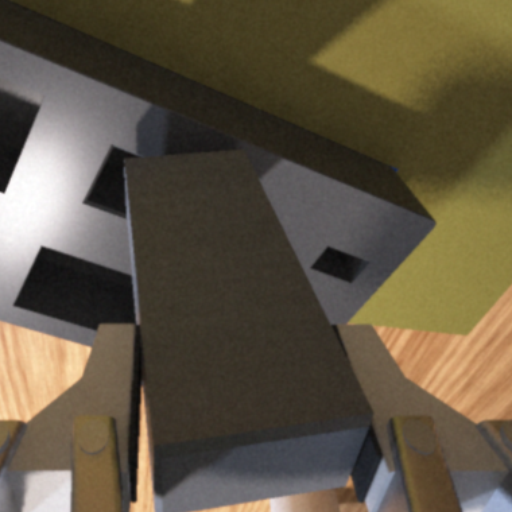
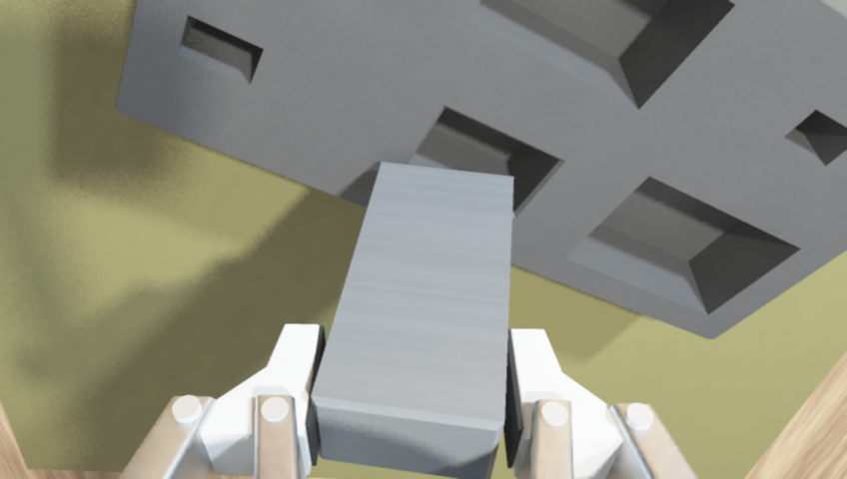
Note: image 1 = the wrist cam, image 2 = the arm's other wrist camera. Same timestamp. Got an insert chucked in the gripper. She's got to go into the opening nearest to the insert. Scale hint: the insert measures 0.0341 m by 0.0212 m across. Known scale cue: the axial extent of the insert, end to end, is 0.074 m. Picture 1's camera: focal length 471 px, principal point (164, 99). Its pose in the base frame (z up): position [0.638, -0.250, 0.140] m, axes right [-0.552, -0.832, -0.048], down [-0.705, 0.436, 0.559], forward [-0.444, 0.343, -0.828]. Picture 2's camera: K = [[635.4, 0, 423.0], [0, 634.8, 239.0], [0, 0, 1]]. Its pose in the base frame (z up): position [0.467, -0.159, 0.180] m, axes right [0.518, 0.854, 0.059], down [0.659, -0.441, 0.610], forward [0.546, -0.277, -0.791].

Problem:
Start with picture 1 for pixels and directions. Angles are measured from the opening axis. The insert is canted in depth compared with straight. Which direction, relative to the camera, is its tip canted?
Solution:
Toward the camera
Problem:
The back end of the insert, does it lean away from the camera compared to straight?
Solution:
Yes
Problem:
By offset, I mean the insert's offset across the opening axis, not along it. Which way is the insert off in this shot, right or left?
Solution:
It's off to the right.
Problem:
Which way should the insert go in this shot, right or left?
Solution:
It should go left.
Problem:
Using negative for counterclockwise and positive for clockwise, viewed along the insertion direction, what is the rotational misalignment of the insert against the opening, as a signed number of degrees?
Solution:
-25°
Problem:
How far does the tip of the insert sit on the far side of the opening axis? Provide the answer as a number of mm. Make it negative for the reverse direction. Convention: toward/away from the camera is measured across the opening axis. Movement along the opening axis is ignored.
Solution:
-7.8
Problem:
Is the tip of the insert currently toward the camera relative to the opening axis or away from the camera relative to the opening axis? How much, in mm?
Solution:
toward, 7.8 mm
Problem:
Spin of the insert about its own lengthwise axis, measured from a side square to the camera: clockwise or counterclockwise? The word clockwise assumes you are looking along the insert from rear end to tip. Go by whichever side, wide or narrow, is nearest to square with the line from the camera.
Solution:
clockwise
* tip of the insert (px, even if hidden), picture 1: (183, 181)
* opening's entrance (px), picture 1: (151, 195)
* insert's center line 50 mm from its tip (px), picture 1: (225, 337)
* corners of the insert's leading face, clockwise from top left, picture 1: (128, 159), (238, 150), (233, 201), (130, 210)
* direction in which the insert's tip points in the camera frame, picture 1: [-0.13, -0.48, 0.87]
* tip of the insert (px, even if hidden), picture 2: (444, 198)
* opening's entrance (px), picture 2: (482, 166)
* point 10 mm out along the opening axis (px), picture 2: (484, 191)
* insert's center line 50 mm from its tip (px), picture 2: (420, 345)
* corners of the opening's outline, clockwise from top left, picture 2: (445, 109), (560, 162), (514, 215), (405, 169)
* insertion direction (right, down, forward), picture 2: [0.02, -0.72, 0.70]
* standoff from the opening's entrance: 4.3 mm
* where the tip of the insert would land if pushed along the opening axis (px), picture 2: (444, 187)
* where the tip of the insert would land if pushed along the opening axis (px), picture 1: (182, 172)
